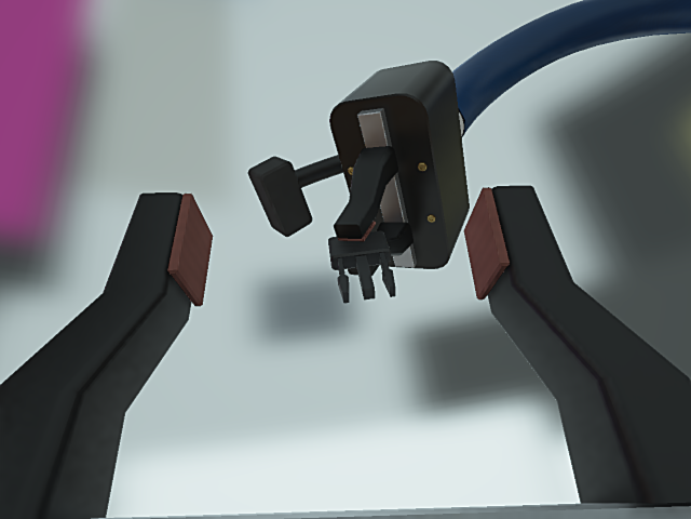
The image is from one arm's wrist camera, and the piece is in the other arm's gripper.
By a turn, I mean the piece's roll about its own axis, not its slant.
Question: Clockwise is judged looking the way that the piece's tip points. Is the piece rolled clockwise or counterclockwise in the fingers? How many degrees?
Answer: 10° counterclockwise
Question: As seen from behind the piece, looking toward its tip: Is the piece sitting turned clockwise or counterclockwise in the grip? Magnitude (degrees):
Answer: 10° counterclockwise
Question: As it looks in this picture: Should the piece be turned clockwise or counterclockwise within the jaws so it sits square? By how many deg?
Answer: 10° counterclockwise
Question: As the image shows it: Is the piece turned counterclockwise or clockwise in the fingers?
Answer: Clockwise
